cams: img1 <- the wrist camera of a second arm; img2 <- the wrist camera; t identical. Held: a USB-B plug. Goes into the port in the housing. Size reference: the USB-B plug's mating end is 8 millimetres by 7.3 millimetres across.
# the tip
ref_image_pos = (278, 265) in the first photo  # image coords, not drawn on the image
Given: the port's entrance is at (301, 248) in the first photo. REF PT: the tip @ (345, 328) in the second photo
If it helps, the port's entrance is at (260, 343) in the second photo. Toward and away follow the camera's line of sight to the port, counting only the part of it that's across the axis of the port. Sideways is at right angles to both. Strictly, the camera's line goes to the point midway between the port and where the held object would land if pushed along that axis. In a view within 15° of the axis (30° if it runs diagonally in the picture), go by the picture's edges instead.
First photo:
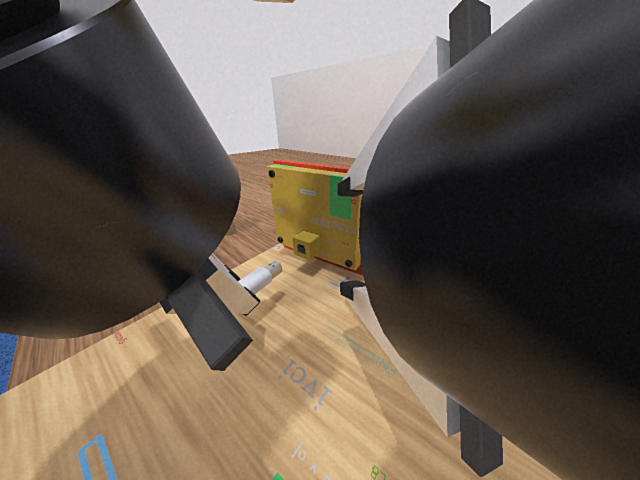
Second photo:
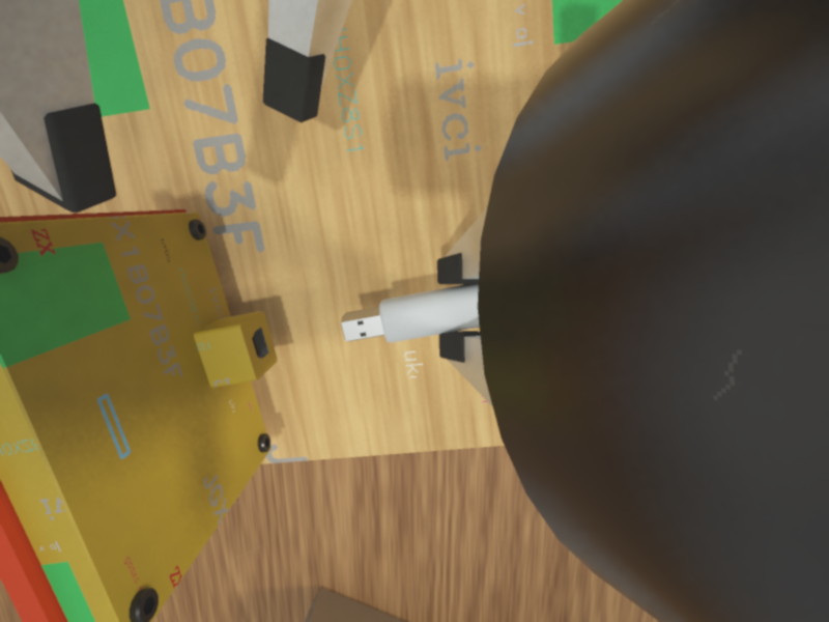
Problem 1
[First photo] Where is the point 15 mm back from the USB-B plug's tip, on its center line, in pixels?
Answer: (262, 276)

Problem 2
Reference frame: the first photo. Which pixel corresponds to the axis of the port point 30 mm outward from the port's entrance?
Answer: (275, 267)

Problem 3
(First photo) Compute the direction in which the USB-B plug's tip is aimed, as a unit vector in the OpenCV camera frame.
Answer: [0.54, -0.41, 0.73]

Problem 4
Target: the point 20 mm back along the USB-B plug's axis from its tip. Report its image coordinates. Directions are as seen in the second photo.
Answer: (411, 316)

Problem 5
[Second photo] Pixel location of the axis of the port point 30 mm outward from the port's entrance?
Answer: (355, 326)

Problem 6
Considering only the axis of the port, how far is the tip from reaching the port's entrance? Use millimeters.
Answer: 27.0 mm

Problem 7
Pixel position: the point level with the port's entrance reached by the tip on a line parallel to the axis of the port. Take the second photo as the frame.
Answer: (259, 343)

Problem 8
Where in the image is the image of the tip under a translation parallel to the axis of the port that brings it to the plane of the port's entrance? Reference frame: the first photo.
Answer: (301, 248)
